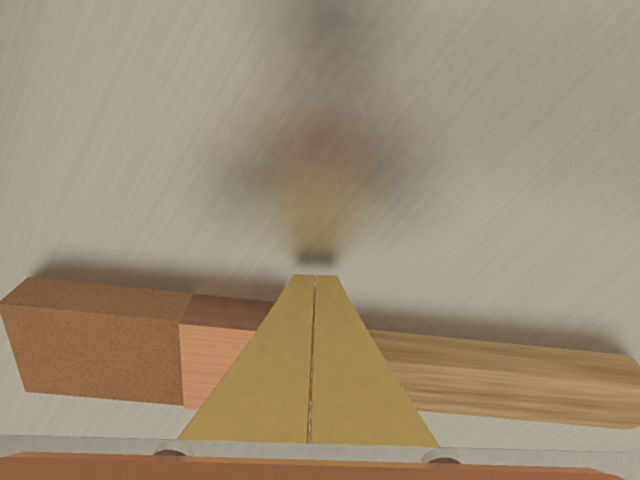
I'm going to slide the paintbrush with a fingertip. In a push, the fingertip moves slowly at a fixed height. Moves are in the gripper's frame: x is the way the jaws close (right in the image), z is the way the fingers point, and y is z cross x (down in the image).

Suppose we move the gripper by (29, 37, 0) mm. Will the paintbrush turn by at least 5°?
Yes

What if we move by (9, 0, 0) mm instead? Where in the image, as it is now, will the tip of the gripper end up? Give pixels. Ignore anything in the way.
(350, 283)

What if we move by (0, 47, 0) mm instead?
(311, 408)

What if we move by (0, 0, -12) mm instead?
(313, 312)
